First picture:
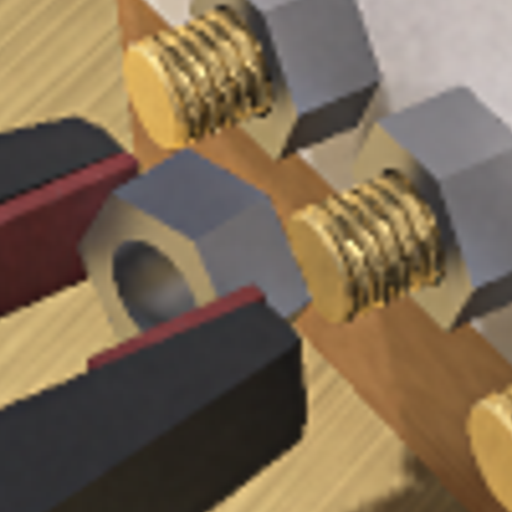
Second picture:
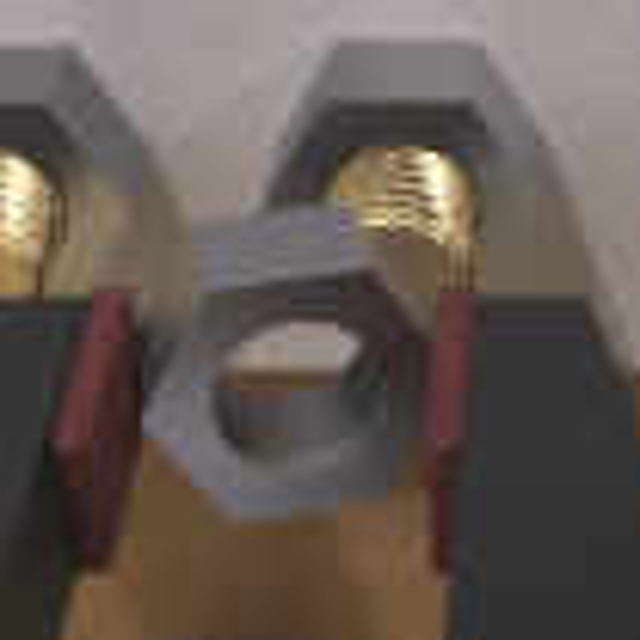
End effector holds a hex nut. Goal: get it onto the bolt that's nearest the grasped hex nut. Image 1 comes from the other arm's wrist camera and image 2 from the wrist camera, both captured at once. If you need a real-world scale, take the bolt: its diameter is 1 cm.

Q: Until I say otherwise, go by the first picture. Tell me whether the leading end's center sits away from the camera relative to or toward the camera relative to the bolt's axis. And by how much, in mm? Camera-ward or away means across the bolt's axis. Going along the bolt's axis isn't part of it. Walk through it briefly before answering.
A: The first picture: leading end at (232, 248), bolt at (315, 269)
The second picture: leading end at (280, 325), bolt at (390, 285)
Let g be the gap along the axis, d the offset away from the first picture's camera, and s the offset downward in the first picture
s ≈ -4.2 mm
In the first picture it looks 5.4 mm out along the axis: 0.93 g + 0.36 d = 5.4
In the second picture it looks -6.2 mm across the axis (right is positive): -0.59 d + 0.81 s = -6.2
Solving: g = 4.0 mm, d = 4.7 mm
Answer: away, 4.7 mm

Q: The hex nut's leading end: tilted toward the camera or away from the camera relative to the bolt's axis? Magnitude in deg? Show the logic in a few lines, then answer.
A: If it were straight, the hex nut would be seen about 70° from end-on
It's seen about 57° from end-on
Its rear end leans 70 - 57 = 13° toward the camera, so its leading end points away from the camera
Answer: away, 13 deg

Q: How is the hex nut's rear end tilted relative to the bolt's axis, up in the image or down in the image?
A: down
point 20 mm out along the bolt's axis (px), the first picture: (95, 366)
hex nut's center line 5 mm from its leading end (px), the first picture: (188, 276)
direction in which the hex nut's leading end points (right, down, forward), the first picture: [0.69, -0.44, 0.58]
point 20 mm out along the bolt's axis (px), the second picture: (361, 487)
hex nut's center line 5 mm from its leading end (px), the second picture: (291, 368)
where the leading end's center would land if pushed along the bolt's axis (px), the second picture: (288, 289)
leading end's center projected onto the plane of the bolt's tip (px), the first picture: (275, 230)
